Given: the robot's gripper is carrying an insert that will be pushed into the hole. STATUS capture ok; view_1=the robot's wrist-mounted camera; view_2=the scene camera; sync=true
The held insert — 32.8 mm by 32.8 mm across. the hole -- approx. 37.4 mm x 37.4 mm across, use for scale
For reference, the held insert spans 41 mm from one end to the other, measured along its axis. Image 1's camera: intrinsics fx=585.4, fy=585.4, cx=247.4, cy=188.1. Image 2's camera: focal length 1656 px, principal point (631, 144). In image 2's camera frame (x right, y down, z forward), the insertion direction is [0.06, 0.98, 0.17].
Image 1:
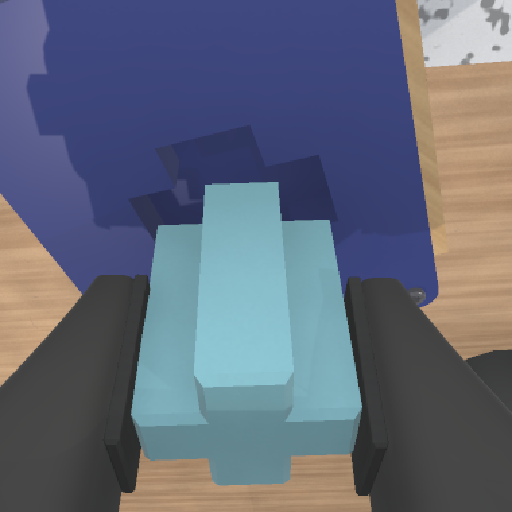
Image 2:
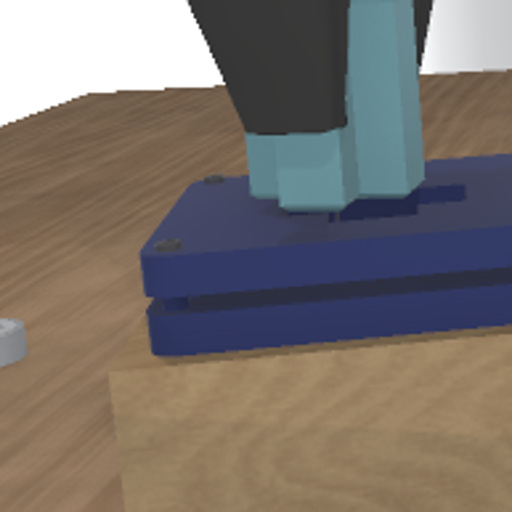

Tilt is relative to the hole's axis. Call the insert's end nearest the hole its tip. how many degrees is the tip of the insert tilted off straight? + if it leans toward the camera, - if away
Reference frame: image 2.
-2°
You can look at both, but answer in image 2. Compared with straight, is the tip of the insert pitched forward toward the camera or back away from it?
The tip is pitched back away from the camera.
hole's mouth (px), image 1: (234, 210)
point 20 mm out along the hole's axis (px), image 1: (231, 292)
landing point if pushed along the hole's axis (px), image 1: (244, 233)
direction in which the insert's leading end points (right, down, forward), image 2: [0.04, 0.98, 0.20]
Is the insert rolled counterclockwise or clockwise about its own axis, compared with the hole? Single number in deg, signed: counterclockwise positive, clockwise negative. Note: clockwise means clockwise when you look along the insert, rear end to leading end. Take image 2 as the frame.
-15
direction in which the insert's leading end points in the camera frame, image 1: [-0.02, -0.66, 0.76]
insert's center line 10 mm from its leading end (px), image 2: (335, 144)
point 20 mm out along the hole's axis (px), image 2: (365, 103)
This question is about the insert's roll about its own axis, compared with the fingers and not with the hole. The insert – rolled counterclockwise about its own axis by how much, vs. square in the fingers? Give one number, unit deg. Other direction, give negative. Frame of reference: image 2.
2
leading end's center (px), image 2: (339, 192)
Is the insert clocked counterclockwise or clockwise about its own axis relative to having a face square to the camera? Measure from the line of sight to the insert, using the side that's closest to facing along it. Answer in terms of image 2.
clockwise
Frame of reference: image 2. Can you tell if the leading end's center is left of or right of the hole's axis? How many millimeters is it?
left, 6.9 mm
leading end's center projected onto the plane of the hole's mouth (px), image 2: (340, 202)
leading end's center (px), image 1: (244, 241)
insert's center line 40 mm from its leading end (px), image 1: (248, 437)
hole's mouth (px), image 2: (374, 199)
